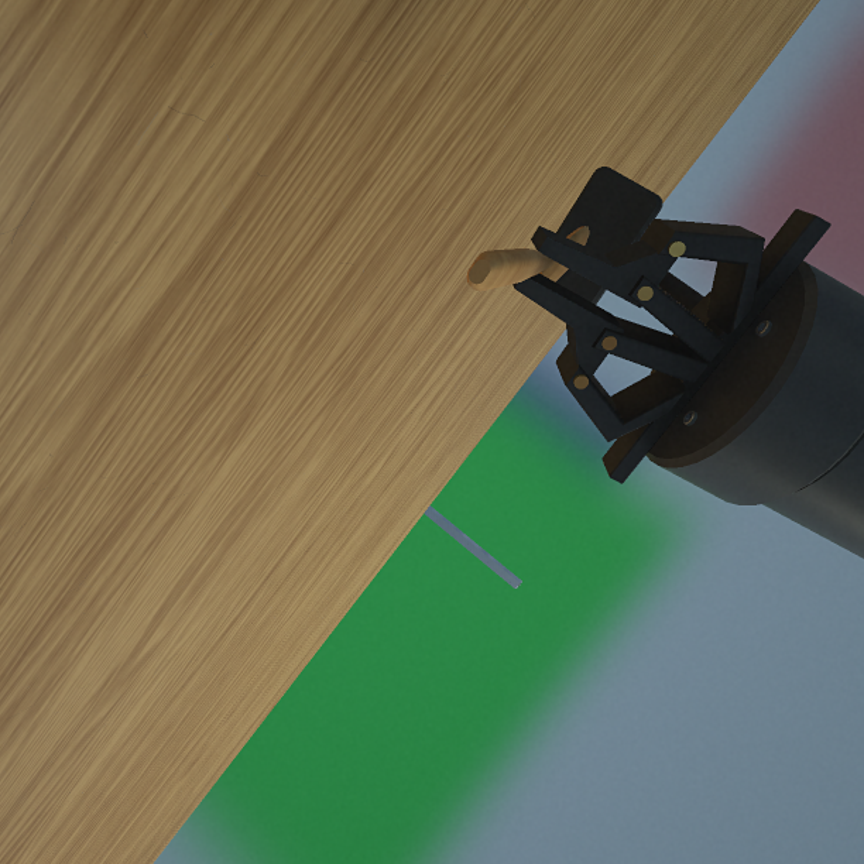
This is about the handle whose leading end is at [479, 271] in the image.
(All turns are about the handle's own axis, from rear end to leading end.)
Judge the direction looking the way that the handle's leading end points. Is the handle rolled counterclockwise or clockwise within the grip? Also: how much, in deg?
Counterclockwise, 4°
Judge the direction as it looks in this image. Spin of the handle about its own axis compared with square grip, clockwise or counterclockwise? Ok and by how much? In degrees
Clockwise, 4°
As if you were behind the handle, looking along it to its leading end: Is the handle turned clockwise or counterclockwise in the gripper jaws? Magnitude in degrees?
Counterclockwise, 4°
